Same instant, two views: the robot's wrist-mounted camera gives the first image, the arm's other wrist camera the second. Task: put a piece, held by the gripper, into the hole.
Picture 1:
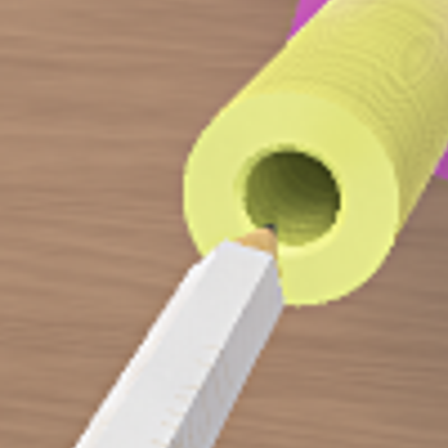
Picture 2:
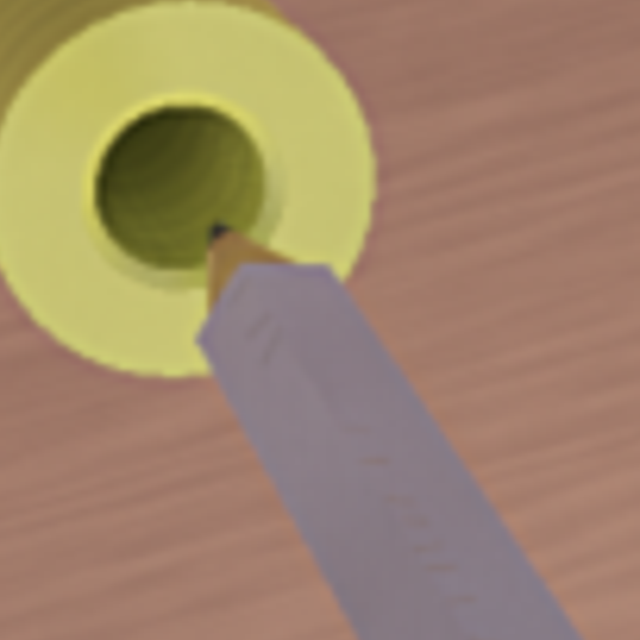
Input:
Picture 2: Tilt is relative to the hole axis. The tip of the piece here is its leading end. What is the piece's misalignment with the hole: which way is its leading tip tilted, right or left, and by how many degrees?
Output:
Right, 3 degrees

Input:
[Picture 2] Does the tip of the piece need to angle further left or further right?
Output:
Further left
